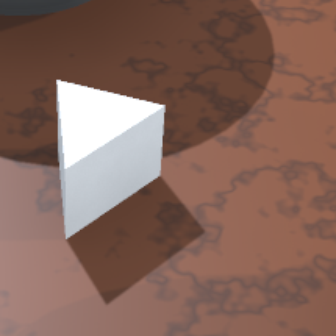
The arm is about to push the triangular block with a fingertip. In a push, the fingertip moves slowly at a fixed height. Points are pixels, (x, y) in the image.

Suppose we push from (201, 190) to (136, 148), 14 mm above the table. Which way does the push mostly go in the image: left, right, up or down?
left

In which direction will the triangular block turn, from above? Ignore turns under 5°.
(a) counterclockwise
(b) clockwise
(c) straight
a
